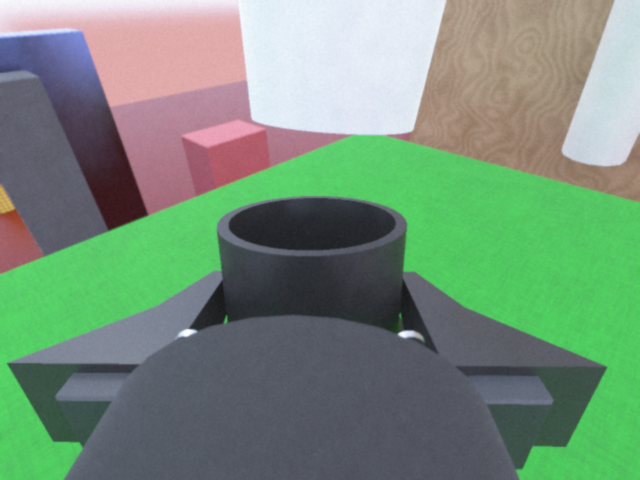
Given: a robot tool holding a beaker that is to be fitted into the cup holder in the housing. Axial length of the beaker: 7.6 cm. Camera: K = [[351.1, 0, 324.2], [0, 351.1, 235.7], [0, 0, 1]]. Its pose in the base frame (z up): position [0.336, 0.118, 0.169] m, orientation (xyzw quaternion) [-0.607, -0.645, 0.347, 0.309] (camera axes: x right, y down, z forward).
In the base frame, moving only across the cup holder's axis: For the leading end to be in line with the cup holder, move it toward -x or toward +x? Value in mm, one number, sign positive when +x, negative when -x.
7.8

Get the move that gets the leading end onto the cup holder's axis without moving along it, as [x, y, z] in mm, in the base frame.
[7.8, -5.0, 1.9]

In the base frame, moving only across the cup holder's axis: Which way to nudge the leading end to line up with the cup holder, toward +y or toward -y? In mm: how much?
5.0 mm -y

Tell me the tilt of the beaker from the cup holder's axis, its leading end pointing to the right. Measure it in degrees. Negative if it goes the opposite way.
-4

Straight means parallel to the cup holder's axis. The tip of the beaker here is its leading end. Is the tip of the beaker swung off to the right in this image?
No.

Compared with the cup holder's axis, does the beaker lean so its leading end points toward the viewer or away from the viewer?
away

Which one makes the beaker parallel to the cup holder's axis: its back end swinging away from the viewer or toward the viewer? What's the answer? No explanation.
away

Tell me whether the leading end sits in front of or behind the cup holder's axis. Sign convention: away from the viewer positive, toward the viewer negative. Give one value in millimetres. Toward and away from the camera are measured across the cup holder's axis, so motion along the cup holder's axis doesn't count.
7.6

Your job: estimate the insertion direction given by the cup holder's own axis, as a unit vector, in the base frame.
[0.24, 0.00, -0.97]
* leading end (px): x=332, y=121
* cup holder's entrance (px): x=312, y=218
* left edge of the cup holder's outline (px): x=230, y=218
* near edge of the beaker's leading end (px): x=334, y=133
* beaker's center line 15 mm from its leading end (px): x=336, y=60
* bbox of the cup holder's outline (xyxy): [228, 198, 395, 250]
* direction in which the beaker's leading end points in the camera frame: [-0.06, 0.91, 0.41]
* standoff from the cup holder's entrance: 25.2 mm
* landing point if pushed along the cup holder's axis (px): x=332, y=210
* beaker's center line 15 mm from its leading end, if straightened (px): x=332, y=60
